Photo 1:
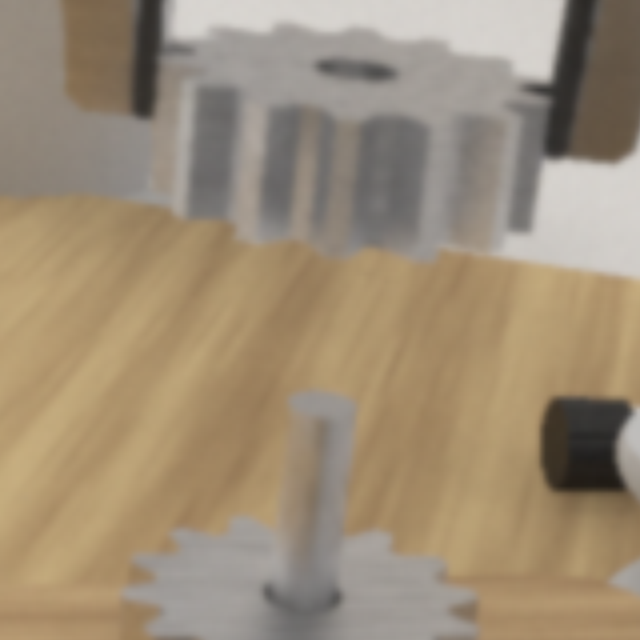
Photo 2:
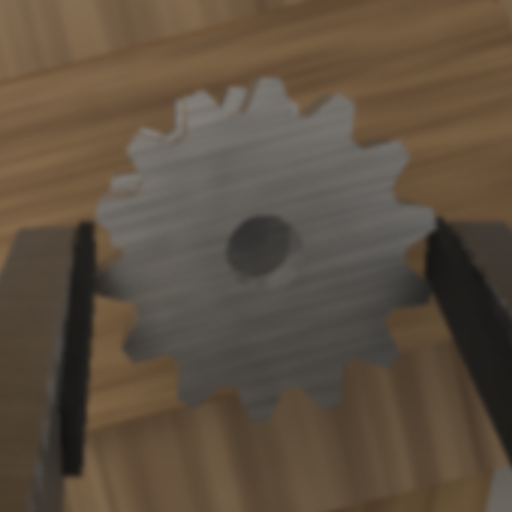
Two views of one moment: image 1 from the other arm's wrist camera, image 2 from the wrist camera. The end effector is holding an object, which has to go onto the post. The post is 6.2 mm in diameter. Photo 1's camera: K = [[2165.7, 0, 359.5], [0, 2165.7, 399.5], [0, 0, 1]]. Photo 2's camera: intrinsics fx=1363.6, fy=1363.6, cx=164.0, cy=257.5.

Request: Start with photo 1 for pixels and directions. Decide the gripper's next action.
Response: It's lined up and straight, so slide it straight on.
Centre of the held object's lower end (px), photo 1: [343, 197]
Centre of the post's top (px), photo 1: [322, 404]
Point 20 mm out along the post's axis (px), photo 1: [345, 190]
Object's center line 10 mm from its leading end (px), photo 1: [355, 84]
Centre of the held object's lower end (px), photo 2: [255, 241]
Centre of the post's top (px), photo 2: [243, 226]
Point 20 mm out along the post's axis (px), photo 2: [257, 243]
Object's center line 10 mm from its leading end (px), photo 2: [263, 251]
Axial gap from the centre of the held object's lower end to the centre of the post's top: 0.0193 m
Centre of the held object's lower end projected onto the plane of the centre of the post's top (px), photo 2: [242, 225]
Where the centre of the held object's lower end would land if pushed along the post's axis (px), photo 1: [321, 403]
